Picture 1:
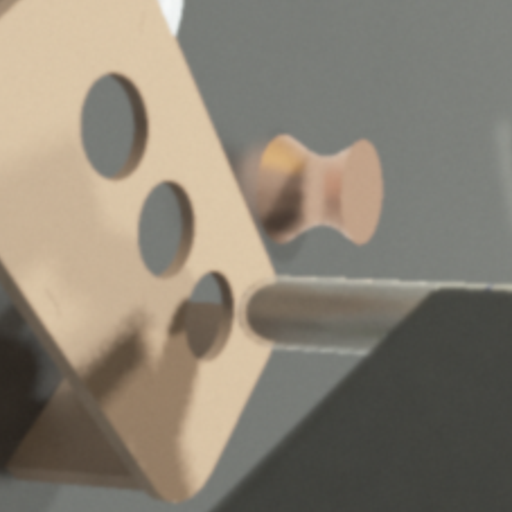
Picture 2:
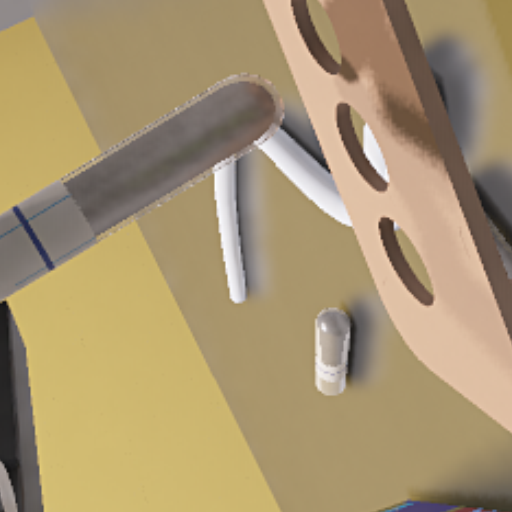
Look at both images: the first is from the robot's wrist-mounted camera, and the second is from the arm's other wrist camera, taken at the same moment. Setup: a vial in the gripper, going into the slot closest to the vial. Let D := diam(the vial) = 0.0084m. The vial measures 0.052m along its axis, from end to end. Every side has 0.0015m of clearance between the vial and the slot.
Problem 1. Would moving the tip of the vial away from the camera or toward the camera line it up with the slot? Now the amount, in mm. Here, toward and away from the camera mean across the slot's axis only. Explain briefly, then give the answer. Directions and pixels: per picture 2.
Picture 2: tip at [275, 91], slot at [315, 29]
Picture 1: tip at [245, 310], slot at [211, 316]
Let g be the gap along the axis, d the offset away from picture 2's camera, and s the offset downward in picture 2
s ≈ 4.7 mm
In picture 2 it looks 6.3 mm out along the axis: 0.96 g + 0.3 d - 0.01 s = 6.3
In picture 1 it looks -0.9 mm across the axis (down is positive): -0.86 d - 0.51 s = -0.9
Solving: g = 7.2 mm, d = -1.7 mm
Answer: away, 1.7 mm

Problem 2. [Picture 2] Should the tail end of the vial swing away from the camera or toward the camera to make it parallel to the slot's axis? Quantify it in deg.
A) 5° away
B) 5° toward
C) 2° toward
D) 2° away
A

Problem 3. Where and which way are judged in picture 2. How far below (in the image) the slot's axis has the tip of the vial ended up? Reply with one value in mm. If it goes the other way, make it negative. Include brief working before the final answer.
Tip at [275, 91], slot at [315, 29]
Gap along the axis ≈ 7.2 mm
Pushed straight in, it lands at [337, 65]
Its miss has a component of 42.0 px down in the image
Scale that way ≈ 8.86 px/mm
Offset = 42.0 / 8.86 = 4.7 mm
Answer: 4.7
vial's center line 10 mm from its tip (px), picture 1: [318, 314]
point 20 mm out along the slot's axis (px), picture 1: [363, 324]
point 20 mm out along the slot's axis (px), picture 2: [150, 101]
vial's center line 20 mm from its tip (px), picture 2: [123, 183]
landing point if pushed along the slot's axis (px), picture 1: [189, 307]

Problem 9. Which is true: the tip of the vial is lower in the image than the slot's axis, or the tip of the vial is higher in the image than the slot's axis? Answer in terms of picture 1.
higher

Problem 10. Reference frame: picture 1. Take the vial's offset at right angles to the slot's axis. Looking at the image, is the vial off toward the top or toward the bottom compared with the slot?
It's off toward the top of the image.
